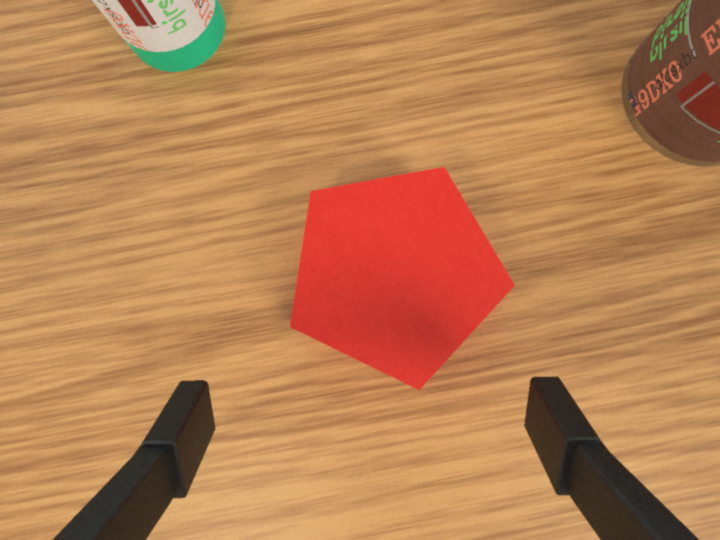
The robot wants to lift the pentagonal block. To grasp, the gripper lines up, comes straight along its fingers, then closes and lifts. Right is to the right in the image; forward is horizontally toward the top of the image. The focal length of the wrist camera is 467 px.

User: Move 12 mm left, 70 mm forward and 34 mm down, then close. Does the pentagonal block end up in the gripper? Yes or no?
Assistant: No
